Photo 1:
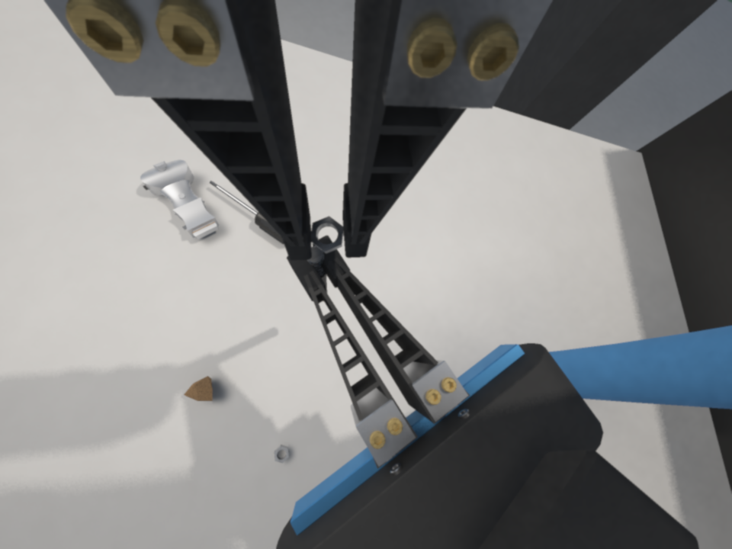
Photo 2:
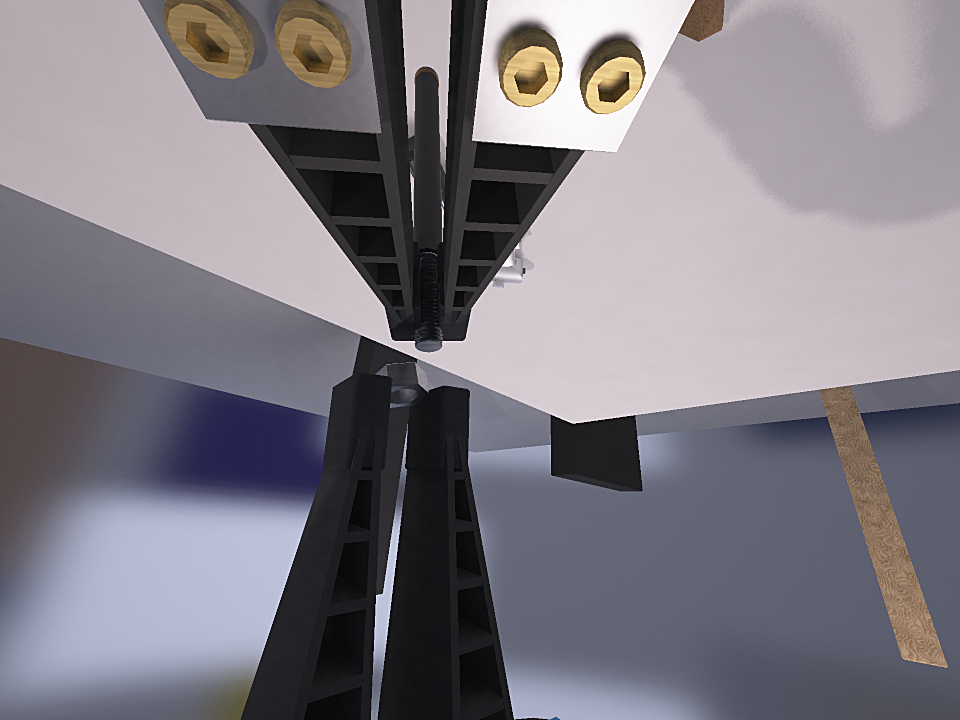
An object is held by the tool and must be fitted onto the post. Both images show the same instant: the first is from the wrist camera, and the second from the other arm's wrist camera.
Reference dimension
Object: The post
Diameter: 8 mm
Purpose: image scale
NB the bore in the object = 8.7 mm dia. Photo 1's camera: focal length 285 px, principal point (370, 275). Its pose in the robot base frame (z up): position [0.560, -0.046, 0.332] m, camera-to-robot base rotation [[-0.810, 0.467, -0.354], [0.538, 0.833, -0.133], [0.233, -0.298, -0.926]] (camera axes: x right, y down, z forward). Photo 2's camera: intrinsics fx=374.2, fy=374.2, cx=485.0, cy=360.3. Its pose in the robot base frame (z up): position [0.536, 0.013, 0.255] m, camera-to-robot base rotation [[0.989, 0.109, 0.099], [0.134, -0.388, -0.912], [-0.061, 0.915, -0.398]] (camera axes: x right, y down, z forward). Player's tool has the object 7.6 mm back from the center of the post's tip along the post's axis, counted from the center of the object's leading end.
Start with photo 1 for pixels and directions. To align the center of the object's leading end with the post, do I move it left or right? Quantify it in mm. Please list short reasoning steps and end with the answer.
Leading end at (328, 236), post at (314, 254)
Gap along the axis ≈ 7.6 mm
Pushed straight on, it lands at (328, 242)
Its miss has a component of 14.6 px right
Scale that way ≈ 2.24 px/mm
Offset = 14.6 / 2.24 = 6.5 mm
Answer: 6.5 mm left
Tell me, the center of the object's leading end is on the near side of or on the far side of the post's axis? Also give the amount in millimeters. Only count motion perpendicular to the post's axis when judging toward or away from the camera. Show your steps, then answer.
Photo 1: leading end at (328, 236), post at (314, 254)
Photo 2: leading end at (399, 374), post at (428, 346)
Let g be the gap along the axis, d the offset away from photo 1's camera, and s the offset to the right in photo 1
s ≈ 6.5 mm
In photo 1 it looks 6.6 mm out along the axis: 0.3 g + 0.95 d - 0.08 s = 6.6
In photo 2 it looks 7.6 mm out along the axis: 0.9 g + 0.39 d - 0.19 s = 7.6
Solving: g = 7.6 mm, d = 5.1 mm
Answer: 5.1 mm to the far side
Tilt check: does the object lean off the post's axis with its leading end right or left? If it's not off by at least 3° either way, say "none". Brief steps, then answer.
Leading end at (328, 236)
10 mm back along its center line: (326, 232)
If it were straight, that would be at (328, 227)
The difference has a component of 2.2 px left
At about 2.55 px/mm, that's 2.2 / 2.55 = 0.9 mm
Its tail end leans asin(0.9 / 10) = 5° that way, so its leading end points right
Answer: Right
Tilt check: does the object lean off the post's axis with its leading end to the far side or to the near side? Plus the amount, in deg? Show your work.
If it were straight, the object would be seen about 21° from end-on
It's seen about 11° from end-on
Its tail end leans 21 - 11 = 10° to the near side, so its leading end points to the far side
Answer: 10° to the far side
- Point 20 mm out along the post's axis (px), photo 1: (312, 239)
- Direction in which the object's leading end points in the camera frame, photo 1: [-0.07, 0.04, 1.00]
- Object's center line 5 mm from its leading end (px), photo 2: (401, 390)
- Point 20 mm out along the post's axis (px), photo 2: (429, 415)
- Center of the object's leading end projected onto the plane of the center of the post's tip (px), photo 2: (399, 349)
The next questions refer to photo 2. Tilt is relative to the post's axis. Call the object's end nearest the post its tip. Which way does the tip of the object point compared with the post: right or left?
Left
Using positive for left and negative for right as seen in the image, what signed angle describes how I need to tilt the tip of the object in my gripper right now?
-9°
